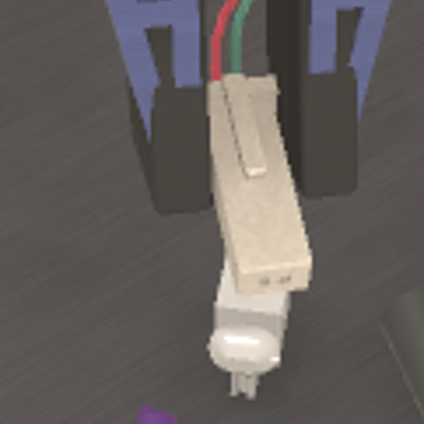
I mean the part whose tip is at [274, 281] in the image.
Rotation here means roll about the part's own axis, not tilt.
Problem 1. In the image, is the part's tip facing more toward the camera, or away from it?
Toward
